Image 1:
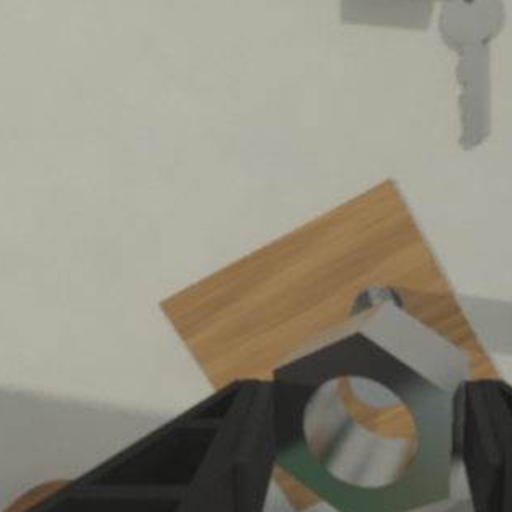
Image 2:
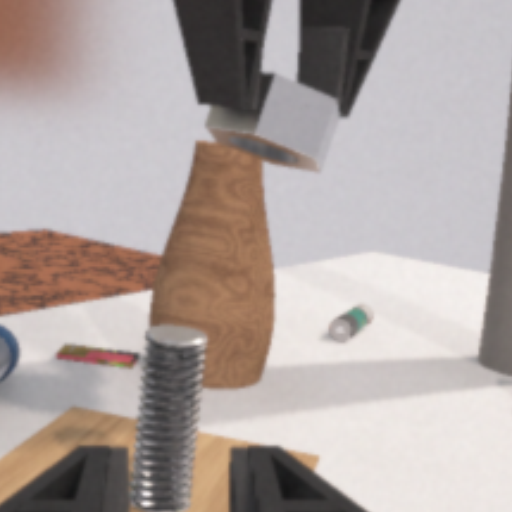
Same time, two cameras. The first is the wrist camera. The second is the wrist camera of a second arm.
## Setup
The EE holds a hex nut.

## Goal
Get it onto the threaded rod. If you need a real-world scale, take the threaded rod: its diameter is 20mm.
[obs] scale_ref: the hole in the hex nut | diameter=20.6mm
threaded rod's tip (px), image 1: (380,378)
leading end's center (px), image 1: (387,389)
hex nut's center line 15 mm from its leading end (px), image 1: (362,427)
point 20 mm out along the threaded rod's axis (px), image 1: (381,413)
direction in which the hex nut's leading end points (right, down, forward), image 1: [0.31, -0.21, 0.93]
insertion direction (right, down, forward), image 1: [0.00, -0.24, 0.97]
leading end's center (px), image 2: (263,150)
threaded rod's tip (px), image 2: (176,333)
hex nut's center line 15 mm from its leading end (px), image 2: (280,100)
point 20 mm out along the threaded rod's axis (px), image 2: (182,269)
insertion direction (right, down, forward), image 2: [-0.10, 0.98, 0.15]
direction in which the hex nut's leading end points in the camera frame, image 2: [-0.33, 0.94, -0.06]
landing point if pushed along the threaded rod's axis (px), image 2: (241,356)
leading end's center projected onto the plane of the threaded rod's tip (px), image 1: (382,289)

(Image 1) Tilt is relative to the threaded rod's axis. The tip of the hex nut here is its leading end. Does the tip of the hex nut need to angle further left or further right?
Further left

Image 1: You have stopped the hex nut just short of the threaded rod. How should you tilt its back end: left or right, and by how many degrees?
Right, 18°

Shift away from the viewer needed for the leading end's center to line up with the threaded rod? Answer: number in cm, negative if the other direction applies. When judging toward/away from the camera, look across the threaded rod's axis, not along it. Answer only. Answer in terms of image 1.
+2.7

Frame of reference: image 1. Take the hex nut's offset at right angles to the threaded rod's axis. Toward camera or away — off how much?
27 mm toward the camera.

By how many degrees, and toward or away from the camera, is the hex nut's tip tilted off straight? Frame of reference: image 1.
2 degrees, away from the camera.

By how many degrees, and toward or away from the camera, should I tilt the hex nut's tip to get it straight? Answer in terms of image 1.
2 degrees, toward the camera.

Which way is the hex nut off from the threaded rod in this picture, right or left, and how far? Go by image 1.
Right, 1 mm

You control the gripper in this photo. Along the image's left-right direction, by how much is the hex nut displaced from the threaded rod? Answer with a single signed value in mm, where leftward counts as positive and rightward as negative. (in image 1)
-1 mm

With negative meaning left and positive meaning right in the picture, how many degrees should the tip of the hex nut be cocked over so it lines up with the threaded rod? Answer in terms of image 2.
13°

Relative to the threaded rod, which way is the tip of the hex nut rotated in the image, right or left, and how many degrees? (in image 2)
Left, 13 degrees
